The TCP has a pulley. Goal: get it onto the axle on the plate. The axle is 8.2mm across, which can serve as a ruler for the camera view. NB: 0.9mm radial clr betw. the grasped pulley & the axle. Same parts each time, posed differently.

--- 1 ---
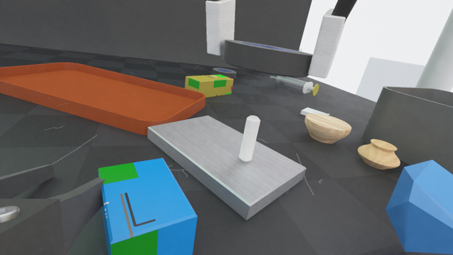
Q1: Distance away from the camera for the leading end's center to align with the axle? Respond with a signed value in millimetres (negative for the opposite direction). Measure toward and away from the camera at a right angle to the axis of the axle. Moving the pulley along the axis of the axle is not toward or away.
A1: 0.0

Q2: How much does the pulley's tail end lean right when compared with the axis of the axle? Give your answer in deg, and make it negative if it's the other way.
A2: 0
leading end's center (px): (264, 67)

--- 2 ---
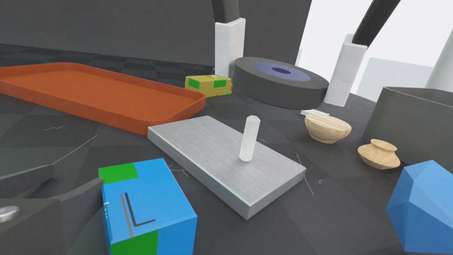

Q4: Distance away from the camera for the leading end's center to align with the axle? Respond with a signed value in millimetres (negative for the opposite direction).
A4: +9.2

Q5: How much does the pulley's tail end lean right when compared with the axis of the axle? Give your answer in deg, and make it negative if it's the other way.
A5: +3
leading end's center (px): (275, 90)

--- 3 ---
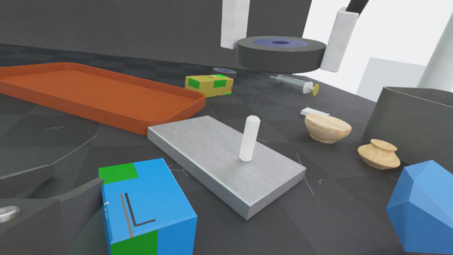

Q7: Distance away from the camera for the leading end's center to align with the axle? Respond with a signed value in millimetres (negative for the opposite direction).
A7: -7.8

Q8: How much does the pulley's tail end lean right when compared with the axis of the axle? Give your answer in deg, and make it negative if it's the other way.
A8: -7
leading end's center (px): (277, 62)

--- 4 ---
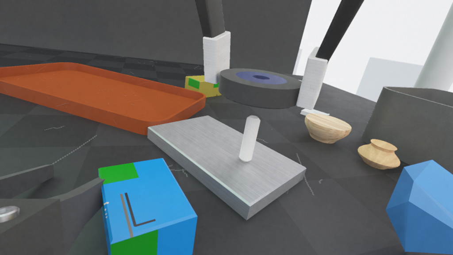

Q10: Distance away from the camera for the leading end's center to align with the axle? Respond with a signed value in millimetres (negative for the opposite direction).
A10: -4.1

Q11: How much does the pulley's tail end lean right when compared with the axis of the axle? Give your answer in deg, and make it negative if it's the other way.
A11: -2
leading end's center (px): (258, 95)

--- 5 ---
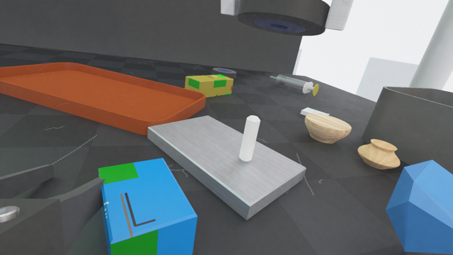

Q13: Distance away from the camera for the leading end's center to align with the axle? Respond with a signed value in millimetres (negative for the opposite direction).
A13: -9.0

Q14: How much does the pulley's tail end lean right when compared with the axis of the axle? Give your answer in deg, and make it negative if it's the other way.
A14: 0
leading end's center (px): (279, 26)

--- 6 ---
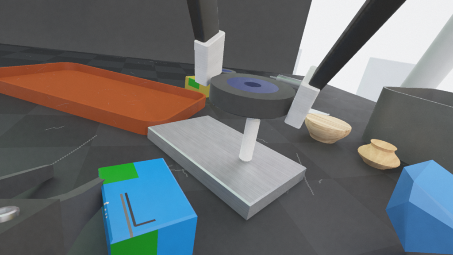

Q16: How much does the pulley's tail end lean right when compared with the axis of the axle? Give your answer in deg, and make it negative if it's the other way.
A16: -1
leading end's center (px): (249, 102)
